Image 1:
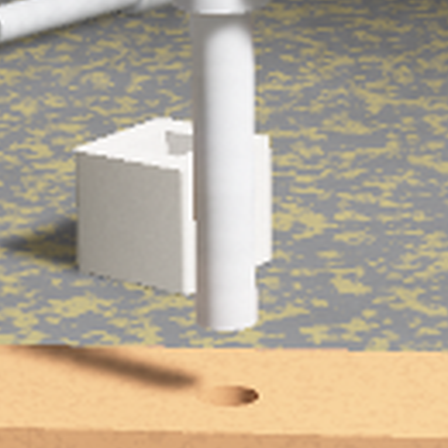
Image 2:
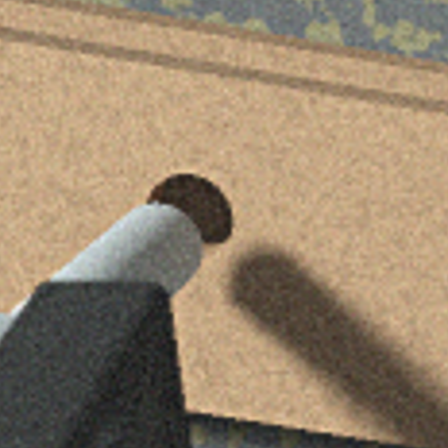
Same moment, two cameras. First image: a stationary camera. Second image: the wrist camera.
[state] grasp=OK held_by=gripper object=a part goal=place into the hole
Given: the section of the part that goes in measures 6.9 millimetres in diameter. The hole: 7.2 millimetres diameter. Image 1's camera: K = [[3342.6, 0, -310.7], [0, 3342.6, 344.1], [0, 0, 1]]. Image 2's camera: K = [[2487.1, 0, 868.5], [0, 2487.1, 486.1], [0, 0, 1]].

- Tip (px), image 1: [225, 320]
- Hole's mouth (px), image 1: [227, 396]
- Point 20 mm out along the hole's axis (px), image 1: [224, 231]
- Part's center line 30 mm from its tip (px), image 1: [221, 67]
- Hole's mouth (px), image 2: [189, 217]
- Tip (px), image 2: [159, 246]
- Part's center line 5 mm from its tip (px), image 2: [141, 262]
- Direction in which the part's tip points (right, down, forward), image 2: [0.00, -0.34, 0.94]
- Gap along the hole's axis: 9 mm
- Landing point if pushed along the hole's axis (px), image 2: [189, 218]
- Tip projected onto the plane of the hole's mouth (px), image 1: [227, 395]
